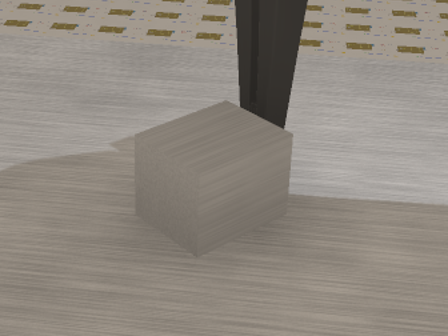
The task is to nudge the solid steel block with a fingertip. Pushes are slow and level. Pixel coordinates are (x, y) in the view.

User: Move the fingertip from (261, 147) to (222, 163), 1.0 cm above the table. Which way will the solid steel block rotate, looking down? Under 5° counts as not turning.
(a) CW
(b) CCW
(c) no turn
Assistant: b
